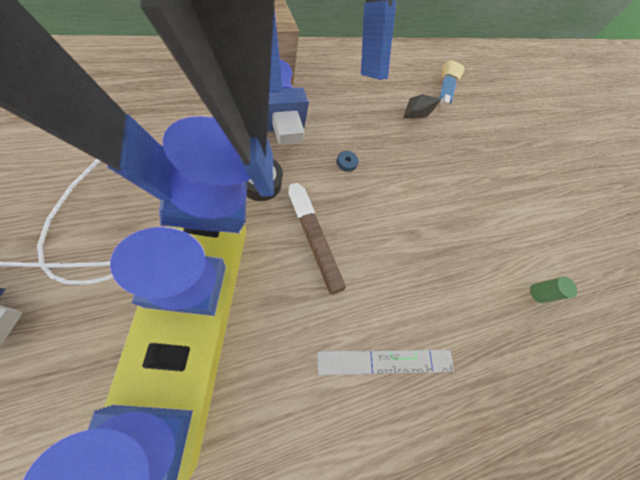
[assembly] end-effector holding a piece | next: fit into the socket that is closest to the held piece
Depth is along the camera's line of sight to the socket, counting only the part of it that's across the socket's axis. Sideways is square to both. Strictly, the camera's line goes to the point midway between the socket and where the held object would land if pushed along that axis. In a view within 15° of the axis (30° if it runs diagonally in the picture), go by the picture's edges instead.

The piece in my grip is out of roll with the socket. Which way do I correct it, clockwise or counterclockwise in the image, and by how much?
Clockwise, by 10°.

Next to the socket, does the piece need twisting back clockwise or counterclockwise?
clockwise

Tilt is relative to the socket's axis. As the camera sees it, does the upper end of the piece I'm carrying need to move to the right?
No

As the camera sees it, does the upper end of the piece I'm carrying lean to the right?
Yes

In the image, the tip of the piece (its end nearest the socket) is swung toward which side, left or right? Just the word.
left
